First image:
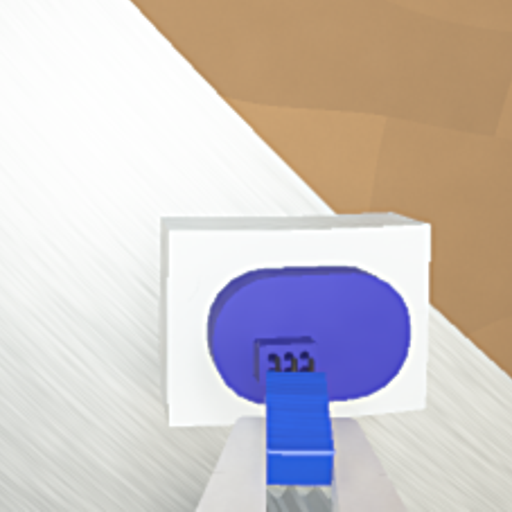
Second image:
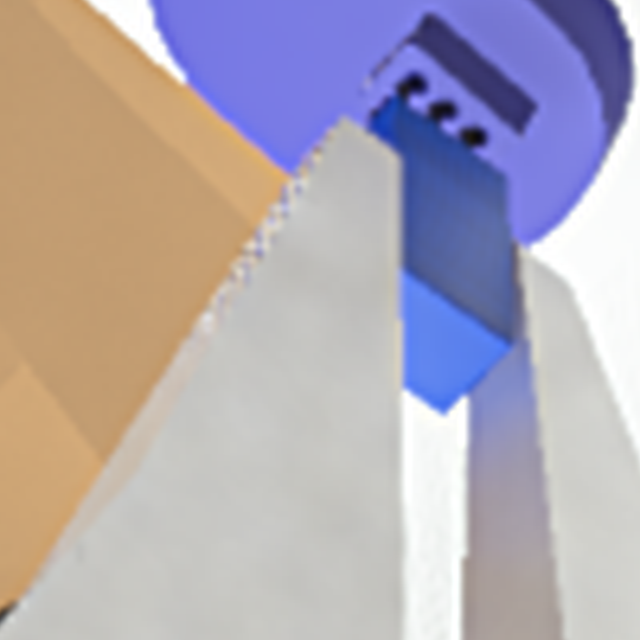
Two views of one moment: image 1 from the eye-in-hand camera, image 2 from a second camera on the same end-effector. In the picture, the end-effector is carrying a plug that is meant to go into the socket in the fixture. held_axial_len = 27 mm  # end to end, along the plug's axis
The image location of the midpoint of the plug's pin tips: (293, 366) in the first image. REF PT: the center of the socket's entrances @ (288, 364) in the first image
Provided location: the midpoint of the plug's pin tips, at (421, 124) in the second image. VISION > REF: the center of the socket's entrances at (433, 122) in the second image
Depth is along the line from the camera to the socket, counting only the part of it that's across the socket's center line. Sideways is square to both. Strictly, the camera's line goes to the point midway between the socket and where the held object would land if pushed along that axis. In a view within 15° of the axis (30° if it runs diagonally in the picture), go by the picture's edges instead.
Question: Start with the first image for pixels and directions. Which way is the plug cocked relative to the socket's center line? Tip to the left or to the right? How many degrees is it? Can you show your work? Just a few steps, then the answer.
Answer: Tip at (293, 366)
20 mm back along its center line: (297, 438)
If it were straight, that would be at (327, 406)
The difference has a component of 27.5 px to the left
At about 7.29 px/mm, that's 27.5 / 7.29 = 3.8 mm
Its back end leans asin(3.8 / 20) = 11° that way, so its tip points to the right
Final answer: 11 degrees right
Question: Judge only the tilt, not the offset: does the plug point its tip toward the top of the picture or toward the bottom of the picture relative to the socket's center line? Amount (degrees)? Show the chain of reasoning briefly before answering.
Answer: Tip at (293, 366)
20 mm back along its center line: (297, 438)
If it were straight, that would be at (327, 406)
The difference has a component of 32.6 px toward the bottom of the picture
At about 6.54 px/mm, that's 32.6 / 6.54 = 5.0 mm
Its back end leans asin(5.0 / 20) = 14° that way, so its tip points toward the top of the picture
Final answer: 14 degrees up
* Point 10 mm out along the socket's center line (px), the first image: (303, 383)
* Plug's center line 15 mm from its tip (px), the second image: (418, 233)
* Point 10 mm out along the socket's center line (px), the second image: (382, 200)
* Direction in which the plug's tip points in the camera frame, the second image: [-0.02, -0.35, 0.94]
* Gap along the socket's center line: 1.1 mm
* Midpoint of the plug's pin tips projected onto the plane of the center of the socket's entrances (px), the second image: (426, 116)
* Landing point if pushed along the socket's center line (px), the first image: (292, 364)
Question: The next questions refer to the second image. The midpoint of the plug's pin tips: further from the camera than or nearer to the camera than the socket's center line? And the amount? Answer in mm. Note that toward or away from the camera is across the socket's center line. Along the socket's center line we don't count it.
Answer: 0.1 mm nearer
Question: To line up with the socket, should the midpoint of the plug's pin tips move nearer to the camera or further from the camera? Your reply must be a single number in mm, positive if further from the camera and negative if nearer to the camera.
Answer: 0.1
